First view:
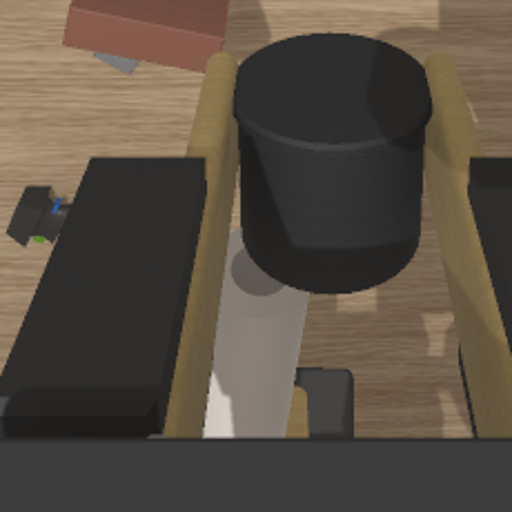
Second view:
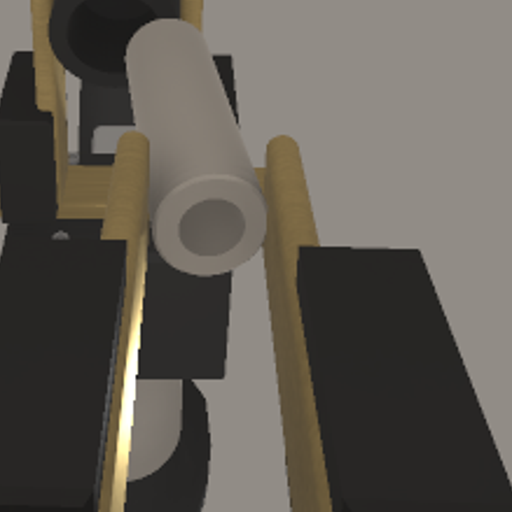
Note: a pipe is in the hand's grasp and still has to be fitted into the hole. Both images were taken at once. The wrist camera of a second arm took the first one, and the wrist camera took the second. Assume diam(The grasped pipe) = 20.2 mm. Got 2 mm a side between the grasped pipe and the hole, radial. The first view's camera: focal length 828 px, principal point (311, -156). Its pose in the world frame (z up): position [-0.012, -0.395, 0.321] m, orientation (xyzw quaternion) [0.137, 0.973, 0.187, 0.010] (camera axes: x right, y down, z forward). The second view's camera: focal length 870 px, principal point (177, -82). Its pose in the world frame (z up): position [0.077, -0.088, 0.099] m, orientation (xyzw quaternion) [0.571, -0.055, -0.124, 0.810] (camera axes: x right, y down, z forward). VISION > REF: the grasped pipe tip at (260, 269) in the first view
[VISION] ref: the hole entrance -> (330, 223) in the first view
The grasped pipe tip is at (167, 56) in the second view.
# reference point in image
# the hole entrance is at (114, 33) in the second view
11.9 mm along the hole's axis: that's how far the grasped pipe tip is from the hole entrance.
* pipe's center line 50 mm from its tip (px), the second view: (197, 174)
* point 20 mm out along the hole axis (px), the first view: (329, 308)
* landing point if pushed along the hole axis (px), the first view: (259, 217)

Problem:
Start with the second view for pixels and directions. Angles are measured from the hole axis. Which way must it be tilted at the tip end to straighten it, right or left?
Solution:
right

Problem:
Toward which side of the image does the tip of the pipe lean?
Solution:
Left

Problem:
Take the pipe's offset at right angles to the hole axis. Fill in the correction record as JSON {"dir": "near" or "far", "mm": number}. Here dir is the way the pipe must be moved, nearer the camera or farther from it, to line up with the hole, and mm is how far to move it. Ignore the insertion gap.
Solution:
{"dir": "far", "mm": 2.0}

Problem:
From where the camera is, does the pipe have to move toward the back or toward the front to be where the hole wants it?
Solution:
back
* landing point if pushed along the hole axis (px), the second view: (167, 30)

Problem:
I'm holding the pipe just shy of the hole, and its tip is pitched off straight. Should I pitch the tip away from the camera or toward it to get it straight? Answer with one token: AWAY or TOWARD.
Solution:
TOWARD

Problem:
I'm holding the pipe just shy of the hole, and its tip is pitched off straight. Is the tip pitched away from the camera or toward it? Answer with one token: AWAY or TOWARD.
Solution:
AWAY
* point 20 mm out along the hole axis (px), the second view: (109, 80)
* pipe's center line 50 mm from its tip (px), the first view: (239, 426)
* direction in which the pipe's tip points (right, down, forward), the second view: [-0.13, -0.29, 0.95]
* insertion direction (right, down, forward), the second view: [-0.01, -0.43, 0.90]
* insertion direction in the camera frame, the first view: [0.00, -0.96, -0.28]

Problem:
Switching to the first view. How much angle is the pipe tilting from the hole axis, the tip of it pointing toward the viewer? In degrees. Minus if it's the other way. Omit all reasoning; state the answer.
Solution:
9

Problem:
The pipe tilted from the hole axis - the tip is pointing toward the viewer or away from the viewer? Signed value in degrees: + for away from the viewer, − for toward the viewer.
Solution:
-9
